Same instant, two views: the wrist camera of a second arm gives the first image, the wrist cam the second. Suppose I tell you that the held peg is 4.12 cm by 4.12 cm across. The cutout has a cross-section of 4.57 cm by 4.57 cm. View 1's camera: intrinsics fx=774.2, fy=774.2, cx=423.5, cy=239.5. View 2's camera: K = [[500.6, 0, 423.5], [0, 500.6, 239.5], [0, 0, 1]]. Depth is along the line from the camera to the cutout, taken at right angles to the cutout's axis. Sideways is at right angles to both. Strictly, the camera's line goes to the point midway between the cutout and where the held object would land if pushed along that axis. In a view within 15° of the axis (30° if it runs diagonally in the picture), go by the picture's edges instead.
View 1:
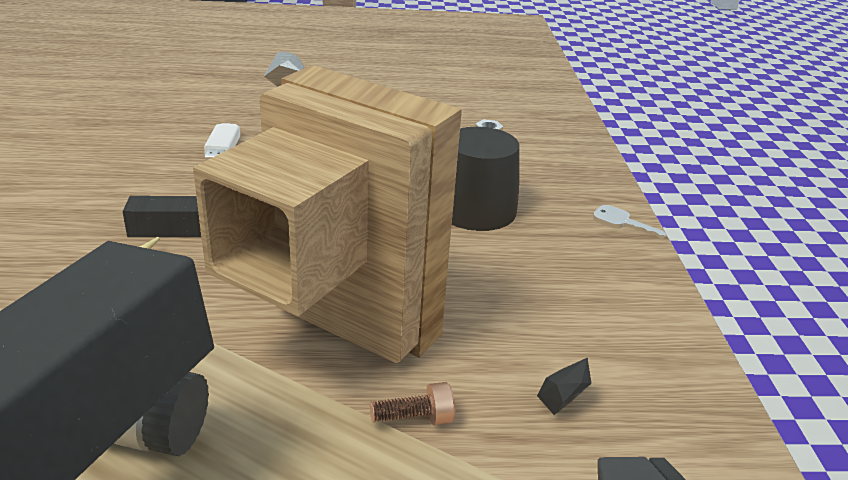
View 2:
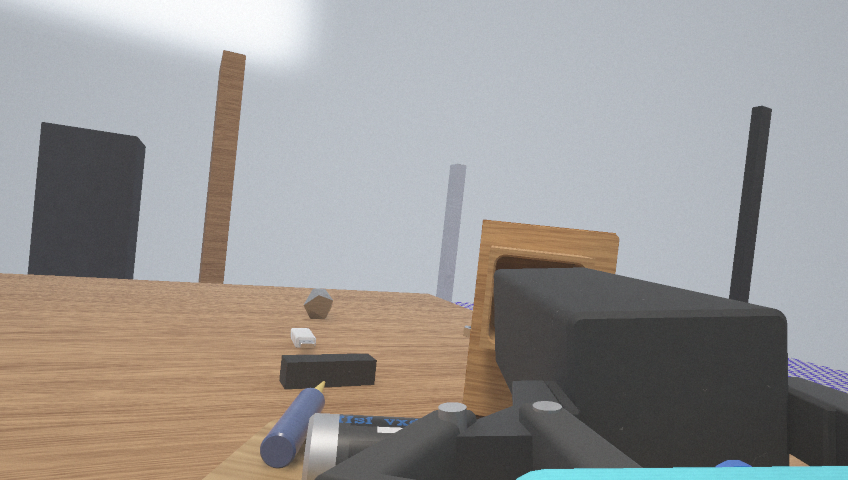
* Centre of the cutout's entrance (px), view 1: (246, 242)
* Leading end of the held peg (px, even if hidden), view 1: (162, 294)
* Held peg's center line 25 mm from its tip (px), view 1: (114, 332)
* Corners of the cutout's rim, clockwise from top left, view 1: (200, 178), (286, 212), (290, 305), (211, 268)
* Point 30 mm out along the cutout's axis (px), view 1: (192, 276)
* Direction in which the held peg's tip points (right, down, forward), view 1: [0.40, -0.47, 0.78]
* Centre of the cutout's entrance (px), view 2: (536, 304)
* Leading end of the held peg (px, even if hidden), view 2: (542, 316)
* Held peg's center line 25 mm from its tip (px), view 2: (556, 326)
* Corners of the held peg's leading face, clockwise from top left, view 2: (496, 271), (586, 270), (588, 360), (497, 361)
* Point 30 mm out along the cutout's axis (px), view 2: (539, 312)
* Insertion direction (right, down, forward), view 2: [0.16, 0.00, 0.99]
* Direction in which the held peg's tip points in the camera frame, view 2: [0.02, -0.01, 1.00]
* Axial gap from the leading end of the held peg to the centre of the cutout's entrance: 45 mm
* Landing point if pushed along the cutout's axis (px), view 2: (536, 302)
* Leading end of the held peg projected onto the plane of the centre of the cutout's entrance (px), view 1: (246, 241)
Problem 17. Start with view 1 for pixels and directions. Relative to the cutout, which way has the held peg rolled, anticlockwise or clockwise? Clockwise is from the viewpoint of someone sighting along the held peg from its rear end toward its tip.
Anticlockwise
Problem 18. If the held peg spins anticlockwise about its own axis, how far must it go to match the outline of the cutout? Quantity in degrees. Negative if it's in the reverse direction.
-7
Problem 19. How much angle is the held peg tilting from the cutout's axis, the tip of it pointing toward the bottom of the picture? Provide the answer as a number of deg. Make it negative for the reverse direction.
-5
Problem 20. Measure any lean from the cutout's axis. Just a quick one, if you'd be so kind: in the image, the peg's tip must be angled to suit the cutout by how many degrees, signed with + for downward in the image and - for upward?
+5°
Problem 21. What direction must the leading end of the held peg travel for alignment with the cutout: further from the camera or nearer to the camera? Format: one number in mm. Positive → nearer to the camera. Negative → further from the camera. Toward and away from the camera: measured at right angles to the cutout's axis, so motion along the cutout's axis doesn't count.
0
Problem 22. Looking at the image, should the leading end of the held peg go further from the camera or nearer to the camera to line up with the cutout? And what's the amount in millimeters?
0 mm
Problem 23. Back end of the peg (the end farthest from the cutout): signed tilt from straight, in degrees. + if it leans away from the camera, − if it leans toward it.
-6°
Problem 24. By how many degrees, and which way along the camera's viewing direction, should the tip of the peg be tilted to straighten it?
6° toward the camera
